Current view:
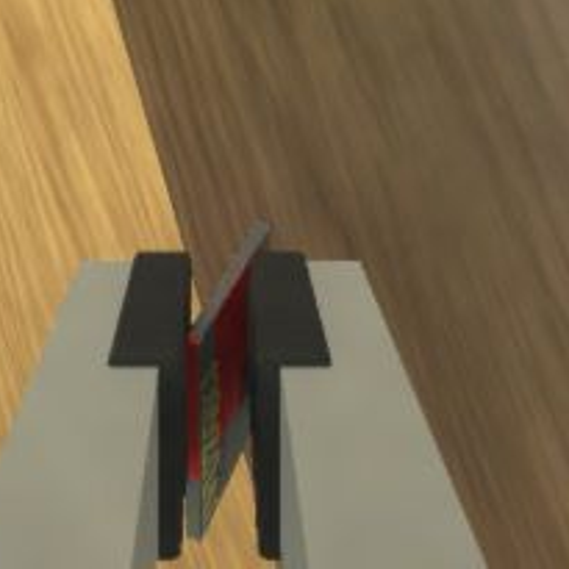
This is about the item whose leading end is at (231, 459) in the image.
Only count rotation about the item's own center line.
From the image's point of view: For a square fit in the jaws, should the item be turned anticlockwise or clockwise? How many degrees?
Anticlockwise, 25°
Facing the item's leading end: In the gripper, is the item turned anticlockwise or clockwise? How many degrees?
Anticlockwise, 25°
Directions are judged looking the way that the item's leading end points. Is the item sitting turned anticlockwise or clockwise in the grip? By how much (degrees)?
Clockwise, 25°
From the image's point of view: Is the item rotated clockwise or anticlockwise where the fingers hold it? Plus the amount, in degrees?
Clockwise, 25°
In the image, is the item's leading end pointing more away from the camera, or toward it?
Away
